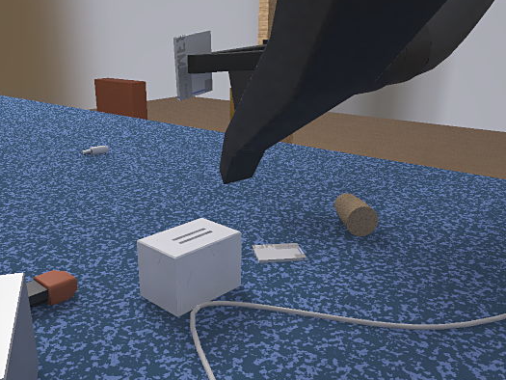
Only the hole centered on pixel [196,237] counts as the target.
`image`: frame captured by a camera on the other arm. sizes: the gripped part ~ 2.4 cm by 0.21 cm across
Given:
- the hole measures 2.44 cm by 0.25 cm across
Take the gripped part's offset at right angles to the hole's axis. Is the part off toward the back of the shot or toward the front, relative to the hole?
Toward the back
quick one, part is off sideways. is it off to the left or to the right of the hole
to the right
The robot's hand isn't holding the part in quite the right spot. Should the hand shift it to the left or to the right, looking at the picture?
It should shift it to the left.
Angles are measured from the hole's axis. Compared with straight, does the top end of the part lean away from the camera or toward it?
toward
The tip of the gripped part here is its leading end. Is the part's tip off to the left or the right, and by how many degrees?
The right, 2°
